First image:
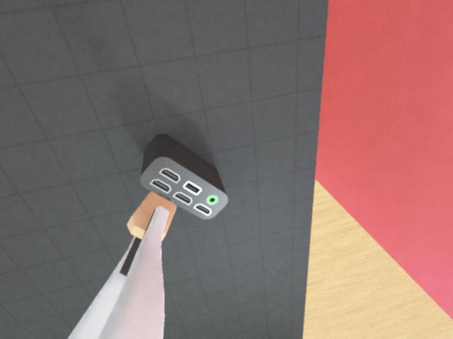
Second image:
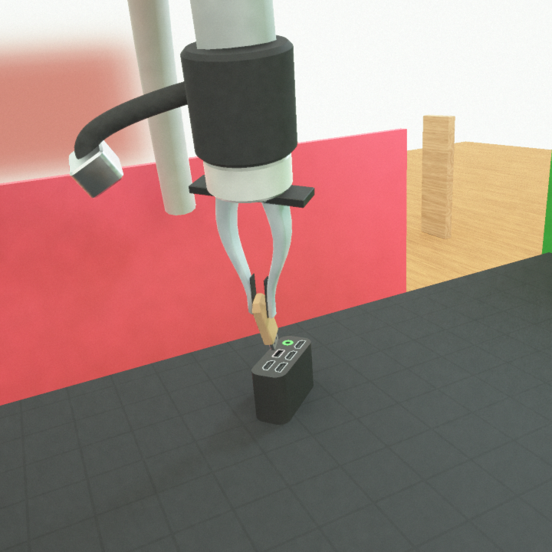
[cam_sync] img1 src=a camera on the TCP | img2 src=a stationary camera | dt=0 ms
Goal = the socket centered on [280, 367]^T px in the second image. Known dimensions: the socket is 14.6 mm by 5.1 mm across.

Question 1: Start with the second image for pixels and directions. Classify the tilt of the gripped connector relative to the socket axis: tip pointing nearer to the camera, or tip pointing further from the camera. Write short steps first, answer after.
If it were straight, the gripped connector would be seen about 63° from end-on
It's seen about 49° from end-on
Its rear end leans 63 - 49 = 14° nearer to the camera, so its tip points further from the camera
Answer: further

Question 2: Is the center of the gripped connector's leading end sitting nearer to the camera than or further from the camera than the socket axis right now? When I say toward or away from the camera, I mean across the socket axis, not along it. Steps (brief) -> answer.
The second image: tip at (274, 344), socket at (280, 367)
The first image: tip at (164, 197), socket at (161, 185)
Let g be the gap along the axis, d the offset away from the second image's camera, and s the offset to the right in the second image
s ≈ -3.9 mm
In the second image it looks 18.8 mm out along the axis: 0.87 g + 0.5 d = 18.8
In the first image it looks 1.8 mm across the axis (right is positive): 0.99 d - 0.16 s = 1.8
Solving: g = 20.9 mm, d = 1.2 mm
Answer: further

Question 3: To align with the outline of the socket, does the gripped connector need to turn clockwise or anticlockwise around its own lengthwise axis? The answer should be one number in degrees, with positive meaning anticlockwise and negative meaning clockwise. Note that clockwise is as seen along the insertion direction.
-9

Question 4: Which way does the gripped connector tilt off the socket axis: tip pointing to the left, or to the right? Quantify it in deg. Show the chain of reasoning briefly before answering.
Tip at (274, 344)
30 mm back along its center line: (264, 317)
If it were straight, that would be at (271, 311)
The difference has a component of 7.3 px to the left
At about 1.25 px/mm, that's 7.3 / 1.25 = 5.8 mm
Its rear end leans asin(5.8 / 30) = 11° that way, so its tip points to the right
Answer: right, 11 degrees

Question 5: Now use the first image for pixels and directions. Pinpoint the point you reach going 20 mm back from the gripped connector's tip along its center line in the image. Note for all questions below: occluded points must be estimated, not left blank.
(157, 210)

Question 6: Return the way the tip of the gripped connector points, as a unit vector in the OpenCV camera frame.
[-0.03, -0.27, 0.96]

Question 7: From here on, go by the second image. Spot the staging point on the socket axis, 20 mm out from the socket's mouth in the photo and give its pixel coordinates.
(279, 345)

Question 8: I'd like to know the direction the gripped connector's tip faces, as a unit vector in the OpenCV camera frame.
[0.26, 0.79, 0.56]

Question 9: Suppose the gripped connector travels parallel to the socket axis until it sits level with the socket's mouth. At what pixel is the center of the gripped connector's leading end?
(276, 366)

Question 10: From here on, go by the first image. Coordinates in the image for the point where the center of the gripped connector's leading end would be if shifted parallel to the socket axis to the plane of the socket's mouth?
(163, 181)
